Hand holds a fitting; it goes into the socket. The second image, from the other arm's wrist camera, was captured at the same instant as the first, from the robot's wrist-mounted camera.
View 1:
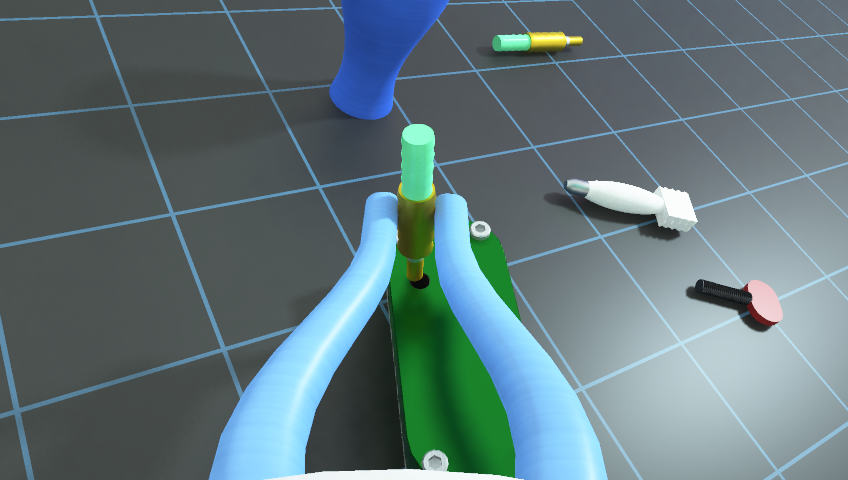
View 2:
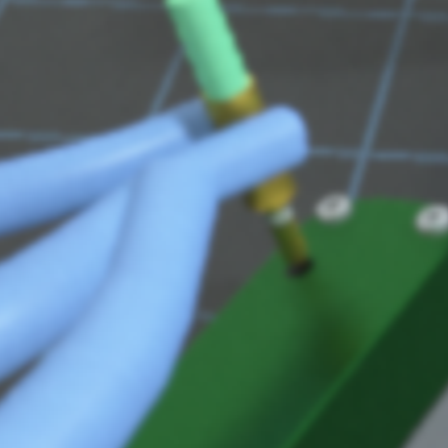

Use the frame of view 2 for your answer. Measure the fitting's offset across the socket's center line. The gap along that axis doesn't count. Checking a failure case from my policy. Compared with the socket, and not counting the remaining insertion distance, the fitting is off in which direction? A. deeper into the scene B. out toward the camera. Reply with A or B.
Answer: A
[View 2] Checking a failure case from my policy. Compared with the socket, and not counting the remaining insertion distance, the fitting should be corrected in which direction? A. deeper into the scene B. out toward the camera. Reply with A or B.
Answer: B
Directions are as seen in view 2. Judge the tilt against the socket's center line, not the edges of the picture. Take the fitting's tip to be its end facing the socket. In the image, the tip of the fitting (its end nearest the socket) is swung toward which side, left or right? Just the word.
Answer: left
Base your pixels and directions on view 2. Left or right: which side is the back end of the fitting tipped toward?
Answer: Right
